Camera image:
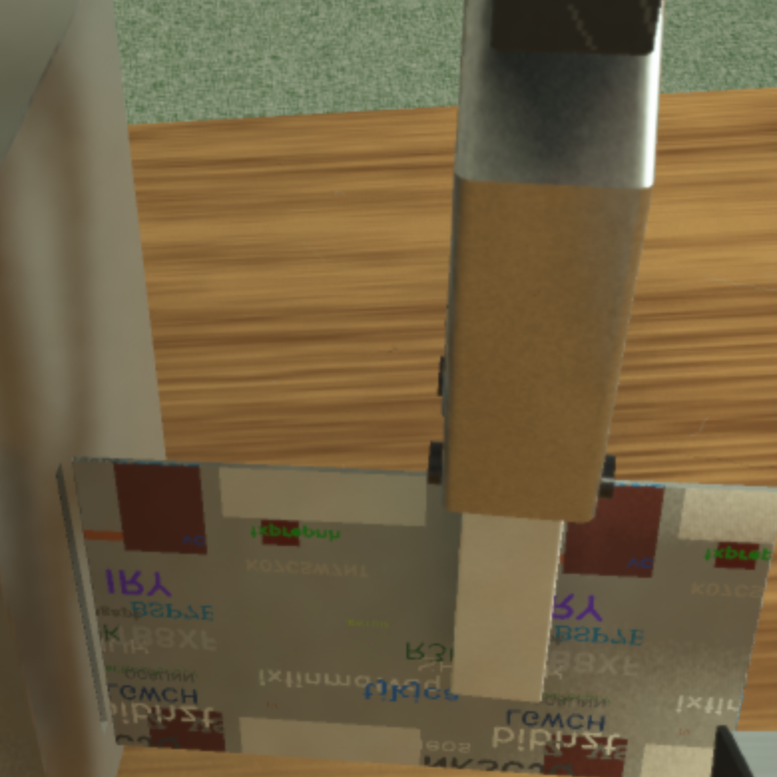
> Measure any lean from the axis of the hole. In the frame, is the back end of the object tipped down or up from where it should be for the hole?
up
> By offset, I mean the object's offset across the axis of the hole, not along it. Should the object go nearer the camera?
No
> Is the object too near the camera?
Yes
